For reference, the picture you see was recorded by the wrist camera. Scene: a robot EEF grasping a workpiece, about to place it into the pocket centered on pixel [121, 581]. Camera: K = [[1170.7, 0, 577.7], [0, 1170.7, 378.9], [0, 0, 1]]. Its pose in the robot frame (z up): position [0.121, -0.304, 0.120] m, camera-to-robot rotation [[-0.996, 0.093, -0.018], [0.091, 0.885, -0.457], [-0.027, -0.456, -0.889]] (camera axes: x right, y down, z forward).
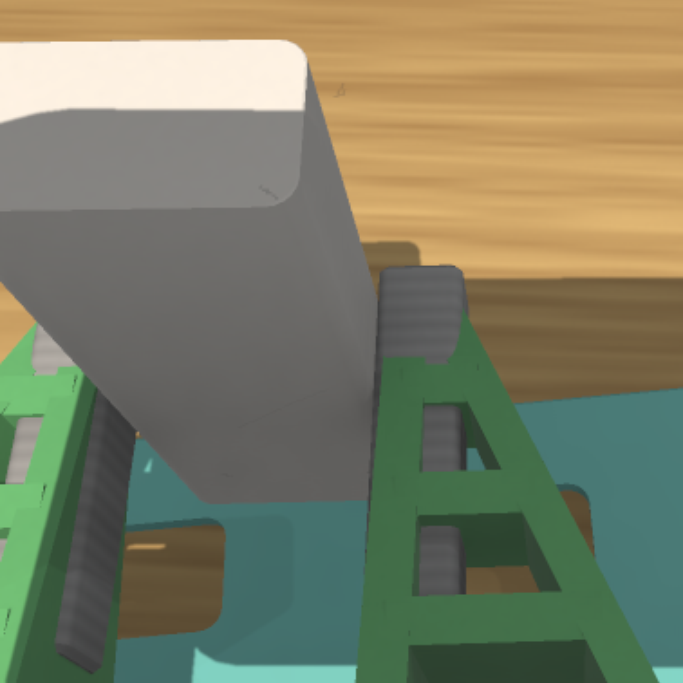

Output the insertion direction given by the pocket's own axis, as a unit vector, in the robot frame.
[0.00, 0.00, -1.00]
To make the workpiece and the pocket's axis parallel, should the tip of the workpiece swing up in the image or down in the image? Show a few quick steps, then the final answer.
Tip at [303, 446]
50 mm back along its center line: [121, 122]
If it were straight, that would be at [85, 70]
The difference has a component of 52.3 px down in the image
At about 15.06 px/mm, that's 52.3 / 15.06 = 3.5 mm
Its back end leans asin(3.5 / 50) = 4° that way, so its tip points up in the image
Answer: Down
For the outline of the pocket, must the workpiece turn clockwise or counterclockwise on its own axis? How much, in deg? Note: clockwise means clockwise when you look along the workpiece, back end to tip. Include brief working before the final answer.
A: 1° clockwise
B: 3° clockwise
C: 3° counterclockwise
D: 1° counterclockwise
Across its tip, its midline runs from [198, 449] to [407, 444]
Matched to the pocket, that would run from [198, 454] to [407, 438]
So it's rolled about 3° clockwise
Answer: C
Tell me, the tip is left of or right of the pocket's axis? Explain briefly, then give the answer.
Tip at [303, 446], pocket at [121, 581]
Gap along the axis ≈ 12.3 mm
Pushed straight in, it lands at [332, 496]
Its miss has a component of 198.6 px right
Scale that way ≈ 9.96 px/mm
Offset = 198.6 / 9.96 = 19.9 mm
Answer: Right
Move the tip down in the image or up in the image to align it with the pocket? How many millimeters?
8.7 mm down
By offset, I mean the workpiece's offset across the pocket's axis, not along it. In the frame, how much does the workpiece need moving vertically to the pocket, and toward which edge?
8.7 mm, toward the bottom edge
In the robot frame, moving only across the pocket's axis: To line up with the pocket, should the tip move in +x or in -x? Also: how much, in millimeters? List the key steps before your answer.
Move right ≈ -19.9 mm, along [-1.00, 0.09, 0.00]
Move down in the image ≈ 8.7 mm, along [0.09, 1.00, 0.00]
x: -19.9 × -1.0 + 8.7 × 0.09 = 20.7 mm
Answer: 20.7 mm +x
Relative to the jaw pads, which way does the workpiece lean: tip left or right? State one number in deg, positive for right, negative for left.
-1
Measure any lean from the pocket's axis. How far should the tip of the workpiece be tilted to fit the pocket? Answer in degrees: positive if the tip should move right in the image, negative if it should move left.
+3°
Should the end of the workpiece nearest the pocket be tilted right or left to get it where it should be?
right
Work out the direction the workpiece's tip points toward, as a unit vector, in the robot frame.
[0.04, -0.07, -1.00]
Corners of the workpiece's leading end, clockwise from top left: [203, 395], [409, 391], [406, 499], [192, 504]
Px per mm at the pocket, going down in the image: 10.0
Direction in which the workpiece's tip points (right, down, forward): [-0.02, 0.39, 0.92]
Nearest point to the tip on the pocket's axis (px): [69, 539]
